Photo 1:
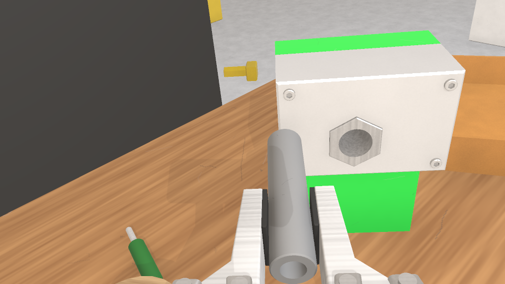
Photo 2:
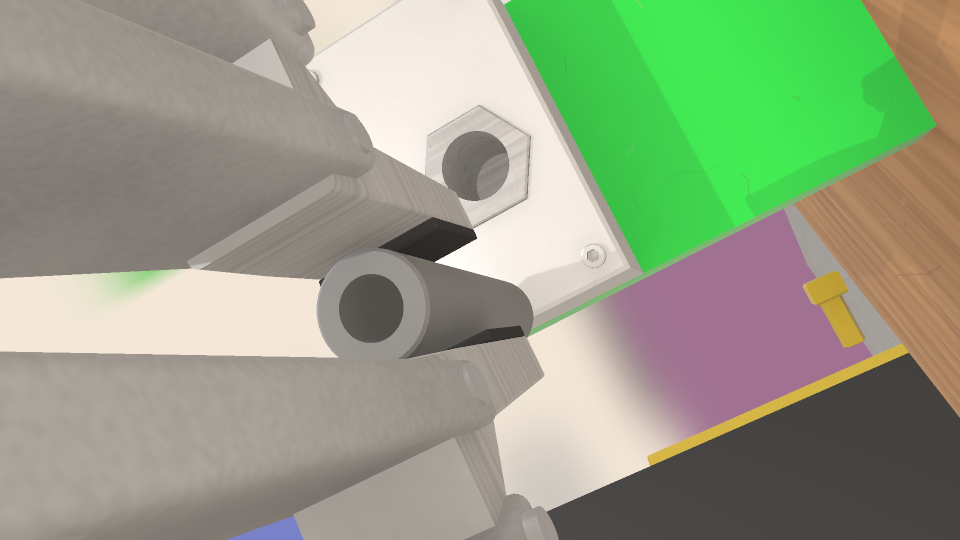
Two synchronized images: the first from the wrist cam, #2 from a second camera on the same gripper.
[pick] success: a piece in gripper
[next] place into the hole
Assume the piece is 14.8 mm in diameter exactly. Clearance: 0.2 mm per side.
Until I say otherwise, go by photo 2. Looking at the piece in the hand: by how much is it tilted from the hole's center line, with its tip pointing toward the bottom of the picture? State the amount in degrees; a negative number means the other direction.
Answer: 2

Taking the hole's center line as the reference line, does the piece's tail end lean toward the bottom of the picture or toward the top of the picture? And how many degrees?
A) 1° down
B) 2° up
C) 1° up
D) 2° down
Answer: B

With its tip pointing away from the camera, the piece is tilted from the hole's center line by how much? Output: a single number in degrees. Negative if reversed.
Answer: 1

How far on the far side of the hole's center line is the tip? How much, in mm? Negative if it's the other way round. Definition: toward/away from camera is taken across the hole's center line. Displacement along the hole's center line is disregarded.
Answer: -16

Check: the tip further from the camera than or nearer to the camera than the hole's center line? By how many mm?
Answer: 16 mm nearer
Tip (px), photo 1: (284, 143)
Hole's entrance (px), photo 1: (355, 143)
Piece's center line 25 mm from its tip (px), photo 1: (287, 180)
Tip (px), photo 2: (497, 317)
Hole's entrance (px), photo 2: (475, 165)
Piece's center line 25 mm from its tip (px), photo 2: (463, 314)
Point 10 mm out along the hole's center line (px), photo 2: (461, 157)
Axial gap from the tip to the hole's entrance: 9 mm
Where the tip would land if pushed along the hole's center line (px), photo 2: (508, 316)
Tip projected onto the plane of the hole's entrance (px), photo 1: (283, 132)

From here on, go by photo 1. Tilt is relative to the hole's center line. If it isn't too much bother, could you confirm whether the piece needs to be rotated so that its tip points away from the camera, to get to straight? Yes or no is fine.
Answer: Yes
